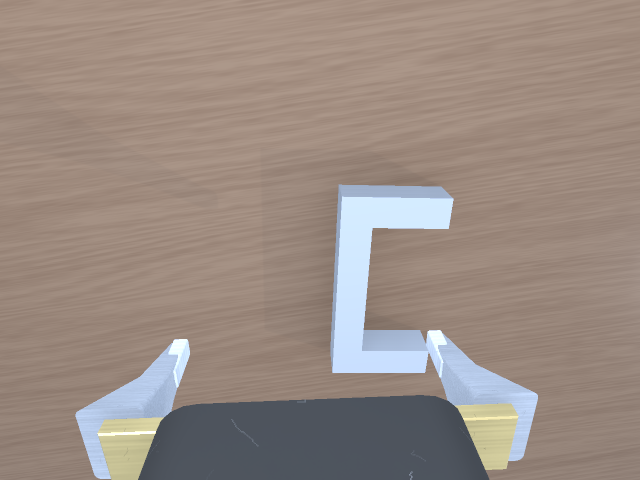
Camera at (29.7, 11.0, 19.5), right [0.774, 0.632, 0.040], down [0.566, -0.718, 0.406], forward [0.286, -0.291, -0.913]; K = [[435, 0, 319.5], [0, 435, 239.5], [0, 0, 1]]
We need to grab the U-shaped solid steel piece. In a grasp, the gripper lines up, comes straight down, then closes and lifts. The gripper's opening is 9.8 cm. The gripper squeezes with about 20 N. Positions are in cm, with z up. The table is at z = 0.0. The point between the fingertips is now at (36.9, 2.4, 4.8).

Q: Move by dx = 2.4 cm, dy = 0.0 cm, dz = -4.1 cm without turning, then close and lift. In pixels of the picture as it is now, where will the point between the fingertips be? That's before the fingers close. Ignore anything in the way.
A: (343, 316)

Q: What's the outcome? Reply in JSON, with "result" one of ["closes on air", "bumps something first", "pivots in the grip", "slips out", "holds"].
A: {"result": "holds"}

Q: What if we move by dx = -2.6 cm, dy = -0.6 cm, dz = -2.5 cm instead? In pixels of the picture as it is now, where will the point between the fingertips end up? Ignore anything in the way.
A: (255, 287)

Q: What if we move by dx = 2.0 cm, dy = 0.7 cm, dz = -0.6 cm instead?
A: (354, 346)

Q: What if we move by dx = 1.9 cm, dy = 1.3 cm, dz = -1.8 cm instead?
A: (357, 320)

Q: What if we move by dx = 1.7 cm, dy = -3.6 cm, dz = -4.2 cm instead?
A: (290, 353)
